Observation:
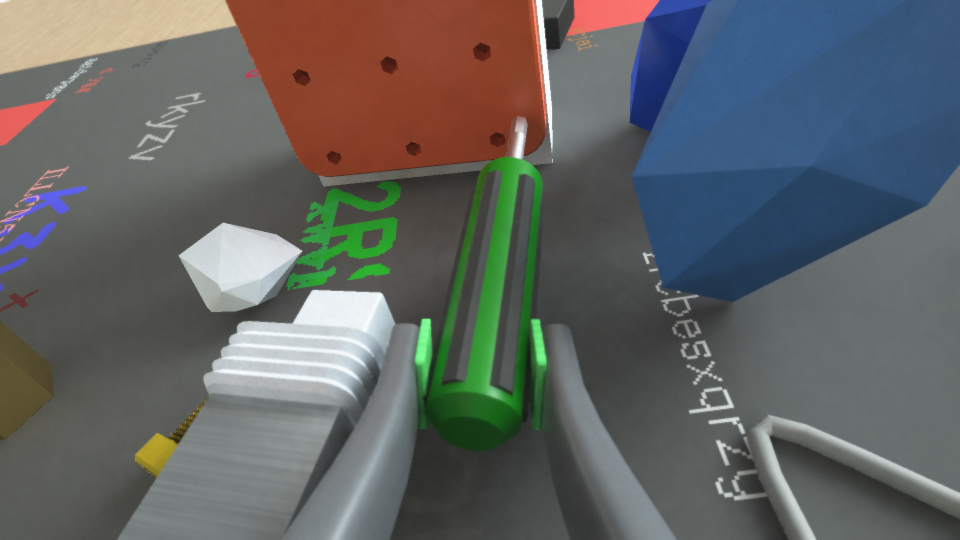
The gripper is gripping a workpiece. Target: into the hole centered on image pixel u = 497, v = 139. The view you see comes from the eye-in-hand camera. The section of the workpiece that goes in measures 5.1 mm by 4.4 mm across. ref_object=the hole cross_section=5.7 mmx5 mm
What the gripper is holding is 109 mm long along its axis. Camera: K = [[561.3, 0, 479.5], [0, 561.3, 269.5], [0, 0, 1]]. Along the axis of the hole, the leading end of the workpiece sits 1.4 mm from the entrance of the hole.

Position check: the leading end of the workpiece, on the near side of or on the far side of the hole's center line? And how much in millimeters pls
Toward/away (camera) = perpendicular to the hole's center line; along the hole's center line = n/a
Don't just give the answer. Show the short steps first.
Leading end at (519, 122), hole at (497, 139)
Gap along the axis ≈ 1.4 mm
Pushed straight in, it lands at (519, 120)
Its miss has a component of 21.5 px to the near side
Scale that way ≈ 2.78 px/mm
Offset = 21.5 / 2.78 = 7.7 mm
Answer: Near side, 7.7 mm
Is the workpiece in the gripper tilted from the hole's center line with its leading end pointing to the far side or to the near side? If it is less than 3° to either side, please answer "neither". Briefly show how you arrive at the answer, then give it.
Leading end at (519, 122)
50 mm back along its center line: (503, 223)
If it were straight, that would be at (513, 222)
The difference has a component of 2.3 px to the far side
At about 3.1 px/mm, that's 2.3 / 3.1 = 0.7 mm
Its tail end leans asin(0.7 / 50) = 1° that way, so its leading end points to the near side
Answer: neither
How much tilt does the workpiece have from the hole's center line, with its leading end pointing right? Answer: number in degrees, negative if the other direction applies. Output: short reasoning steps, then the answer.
Leading end at (519, 122)
50 mm back along its center line: (503, 223)
If it were straight, that would be at (513, 222)
The difference has a component of 9.2 px left
At about 3.97 px/mm, that's 9.2 / 3.97 = 2.3 mm
Its tail end leans asin(2.3 / 50) = 3° that way, so its leading end points right
Answer: 3
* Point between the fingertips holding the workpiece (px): (480, 351)
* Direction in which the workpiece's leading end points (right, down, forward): [0.13, -0.70, 0.71]
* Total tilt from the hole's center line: 3°
